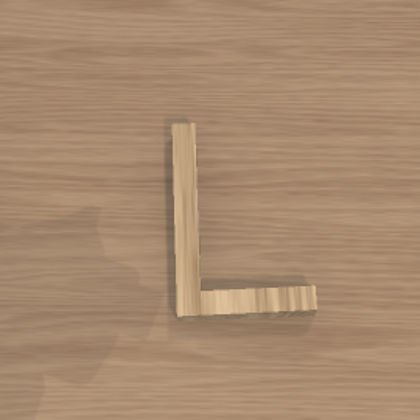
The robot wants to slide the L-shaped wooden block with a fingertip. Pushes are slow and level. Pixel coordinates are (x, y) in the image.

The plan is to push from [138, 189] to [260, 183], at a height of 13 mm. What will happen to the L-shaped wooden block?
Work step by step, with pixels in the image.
In the image, it goes mostly right.
The center of mass is at [211, 249].
The push's line passes above the center of mass.
Pushing right, above the center of mass, turns it clockwise.
Answer: It slides, and turns clockwise by about 40° (seen from above).
